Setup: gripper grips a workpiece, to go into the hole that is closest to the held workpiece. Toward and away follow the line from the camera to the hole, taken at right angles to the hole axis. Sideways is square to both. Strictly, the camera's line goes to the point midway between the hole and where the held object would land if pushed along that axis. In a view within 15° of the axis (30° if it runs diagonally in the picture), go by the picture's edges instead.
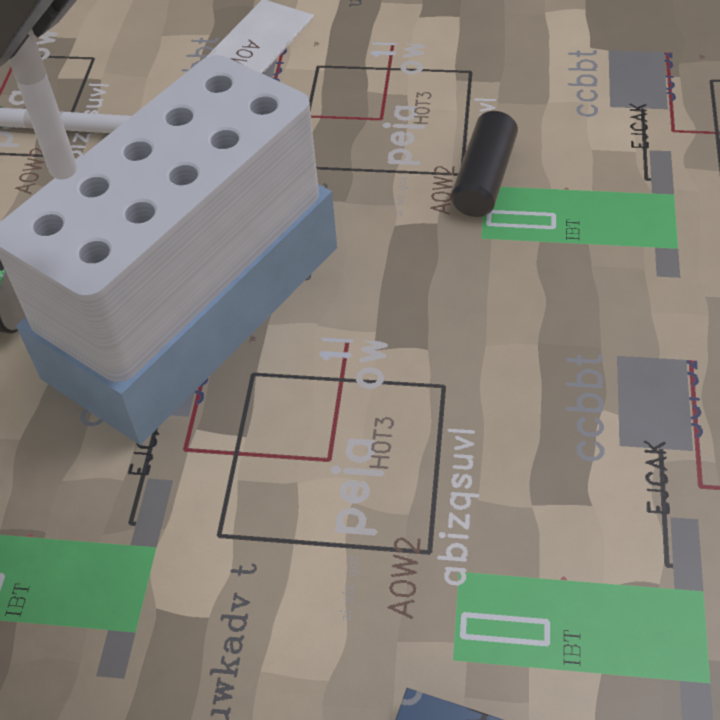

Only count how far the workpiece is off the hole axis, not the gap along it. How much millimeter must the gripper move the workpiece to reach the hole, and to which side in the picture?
1 mm to the right

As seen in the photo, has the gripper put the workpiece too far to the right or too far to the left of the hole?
It has put it too far to the left.
